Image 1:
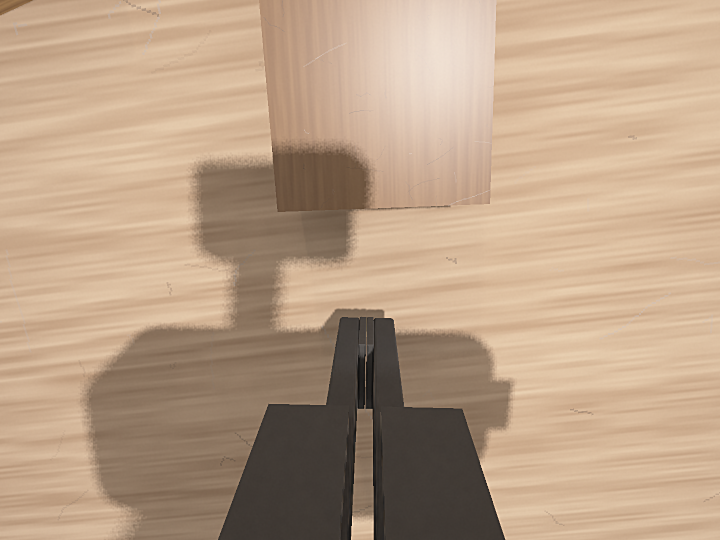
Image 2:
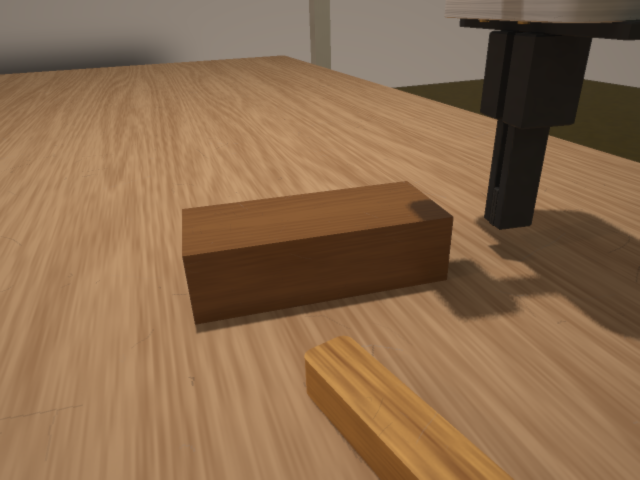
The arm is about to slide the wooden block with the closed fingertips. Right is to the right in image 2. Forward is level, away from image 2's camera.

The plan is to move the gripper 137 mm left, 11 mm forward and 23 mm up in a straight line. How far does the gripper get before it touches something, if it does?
About 42 mm
